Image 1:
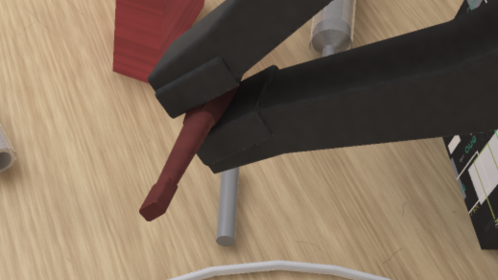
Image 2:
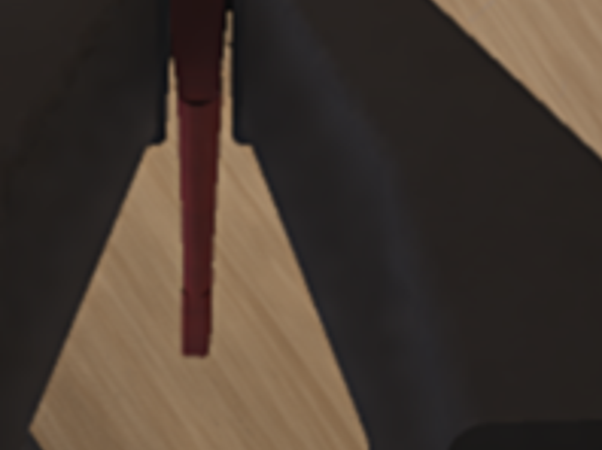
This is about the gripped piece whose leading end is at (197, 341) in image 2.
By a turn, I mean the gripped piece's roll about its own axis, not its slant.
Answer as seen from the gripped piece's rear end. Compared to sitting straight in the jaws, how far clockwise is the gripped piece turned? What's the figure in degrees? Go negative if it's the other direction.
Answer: 7
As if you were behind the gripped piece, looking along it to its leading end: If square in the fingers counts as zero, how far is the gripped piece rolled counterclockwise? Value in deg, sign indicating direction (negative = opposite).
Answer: -7
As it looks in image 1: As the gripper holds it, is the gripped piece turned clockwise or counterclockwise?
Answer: Counterclockwise
